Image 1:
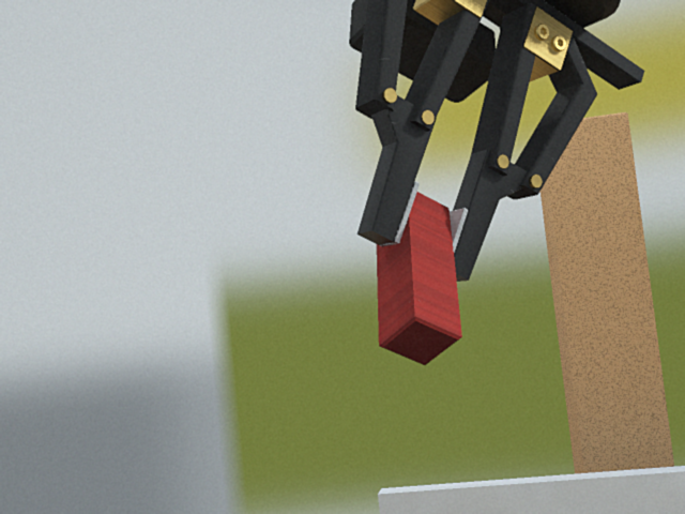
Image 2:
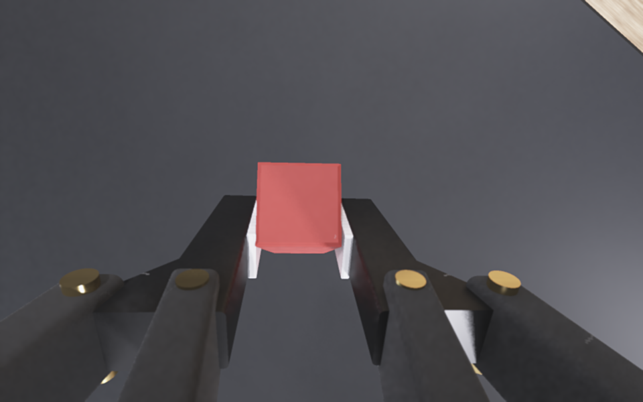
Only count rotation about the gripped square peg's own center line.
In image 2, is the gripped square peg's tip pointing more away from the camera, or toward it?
Away
